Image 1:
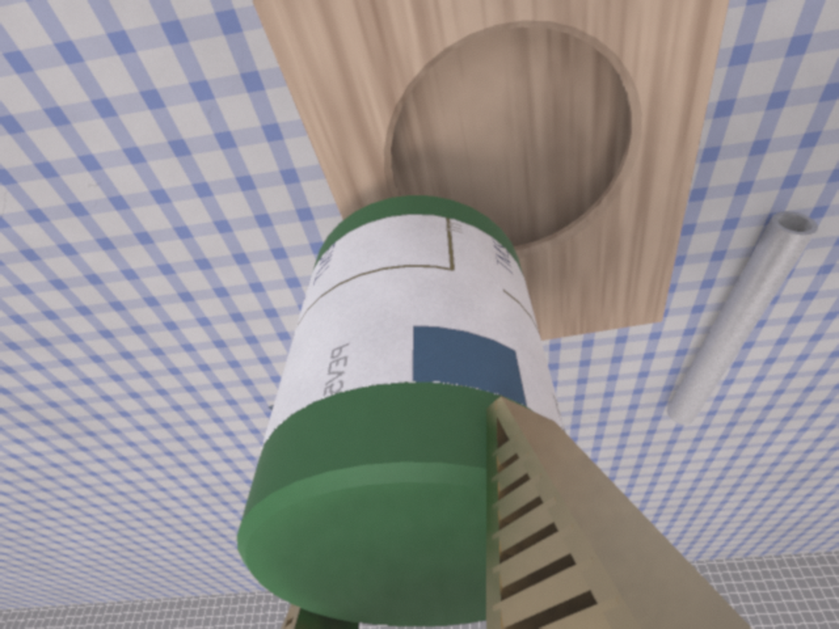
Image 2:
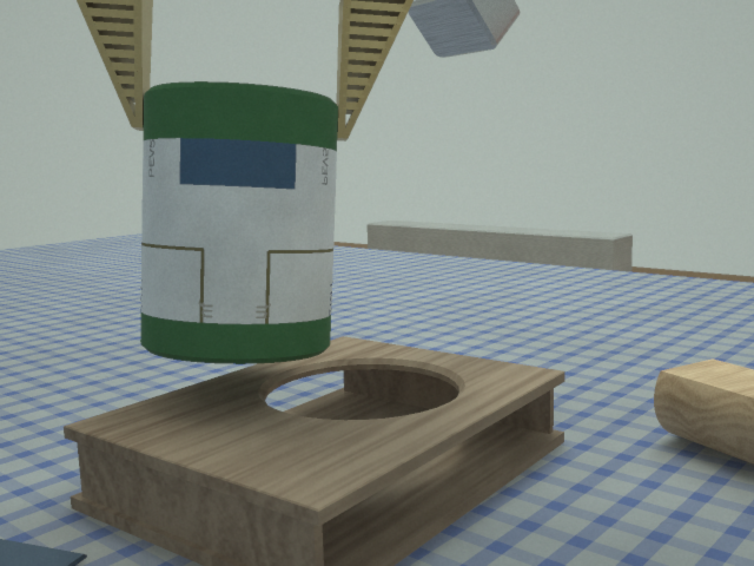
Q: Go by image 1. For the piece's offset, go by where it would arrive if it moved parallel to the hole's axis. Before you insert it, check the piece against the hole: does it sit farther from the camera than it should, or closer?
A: Farther
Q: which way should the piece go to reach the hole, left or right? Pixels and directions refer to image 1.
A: right
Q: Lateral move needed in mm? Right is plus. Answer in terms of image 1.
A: 32 mm
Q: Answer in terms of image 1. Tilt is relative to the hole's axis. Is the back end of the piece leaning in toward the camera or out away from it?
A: toward
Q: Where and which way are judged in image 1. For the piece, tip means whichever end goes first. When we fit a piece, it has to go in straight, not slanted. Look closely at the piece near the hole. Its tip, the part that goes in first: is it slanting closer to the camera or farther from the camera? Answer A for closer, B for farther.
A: B
